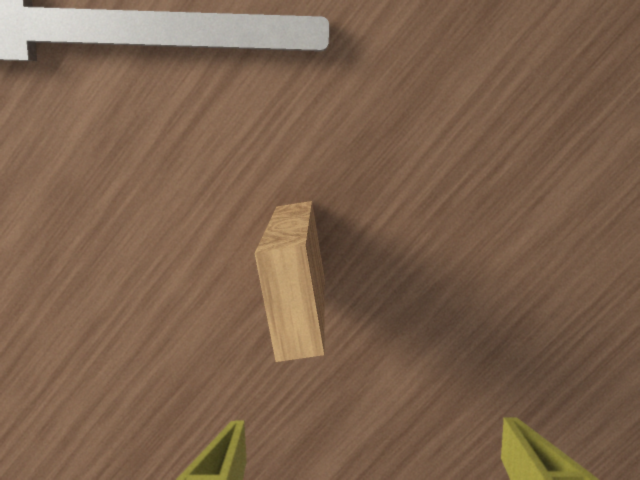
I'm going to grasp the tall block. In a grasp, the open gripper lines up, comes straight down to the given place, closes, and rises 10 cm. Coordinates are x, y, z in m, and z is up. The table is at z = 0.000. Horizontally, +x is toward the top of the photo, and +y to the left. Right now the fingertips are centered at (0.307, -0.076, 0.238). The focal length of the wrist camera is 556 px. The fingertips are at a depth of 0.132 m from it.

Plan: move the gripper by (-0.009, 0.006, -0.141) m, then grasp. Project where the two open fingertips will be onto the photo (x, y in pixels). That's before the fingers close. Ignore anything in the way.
(274, 286) and (399, 284)

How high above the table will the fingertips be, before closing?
0.097 m

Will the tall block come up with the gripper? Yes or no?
No

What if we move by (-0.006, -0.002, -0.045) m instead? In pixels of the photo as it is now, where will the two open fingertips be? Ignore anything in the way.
(273, 375) and (464, 372)

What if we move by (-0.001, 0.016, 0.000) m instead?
(177, 442) and (433, 440)
